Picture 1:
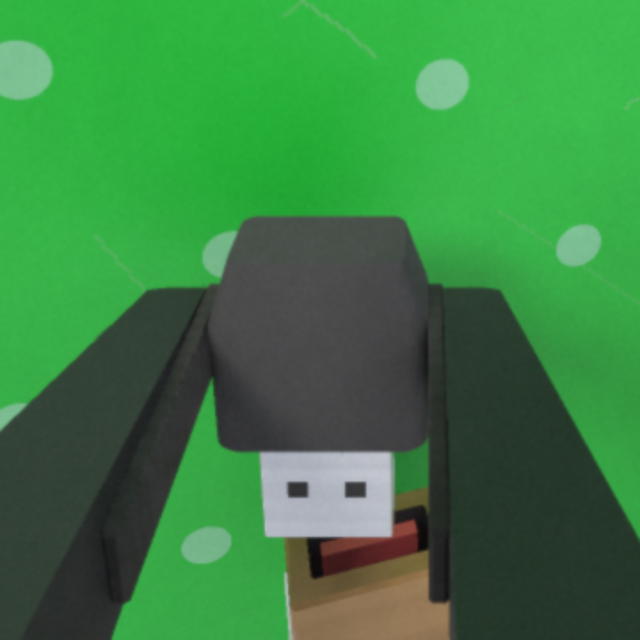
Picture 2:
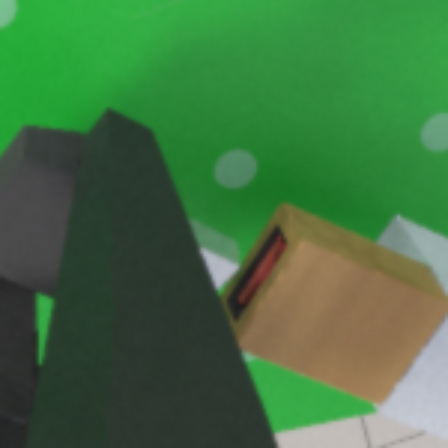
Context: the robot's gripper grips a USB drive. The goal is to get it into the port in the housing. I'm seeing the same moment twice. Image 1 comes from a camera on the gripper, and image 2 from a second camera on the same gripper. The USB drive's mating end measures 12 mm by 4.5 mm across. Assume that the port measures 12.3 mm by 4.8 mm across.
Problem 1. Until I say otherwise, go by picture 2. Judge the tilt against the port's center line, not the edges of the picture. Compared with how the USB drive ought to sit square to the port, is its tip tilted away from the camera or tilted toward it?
Toward it
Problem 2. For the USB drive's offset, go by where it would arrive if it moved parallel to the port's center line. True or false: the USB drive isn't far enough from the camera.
False
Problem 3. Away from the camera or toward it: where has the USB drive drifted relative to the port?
Away from it
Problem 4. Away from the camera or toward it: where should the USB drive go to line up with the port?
Toward it
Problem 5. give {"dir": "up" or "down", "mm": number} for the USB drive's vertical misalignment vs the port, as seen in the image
{"dir": "down", "mm": 3}
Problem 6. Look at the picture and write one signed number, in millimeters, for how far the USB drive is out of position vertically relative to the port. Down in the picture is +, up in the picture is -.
+3 mm
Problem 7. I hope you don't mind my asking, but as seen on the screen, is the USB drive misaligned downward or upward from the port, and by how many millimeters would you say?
Downward, 3 mm
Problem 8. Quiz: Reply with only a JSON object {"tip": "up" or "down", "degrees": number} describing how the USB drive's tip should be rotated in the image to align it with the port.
{"tip": "up", "degrees": 3}
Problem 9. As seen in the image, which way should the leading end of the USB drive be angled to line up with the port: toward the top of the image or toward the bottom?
top
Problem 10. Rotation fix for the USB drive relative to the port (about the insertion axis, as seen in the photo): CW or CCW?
CCW
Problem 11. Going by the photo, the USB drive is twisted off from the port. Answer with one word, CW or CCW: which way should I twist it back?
CCW
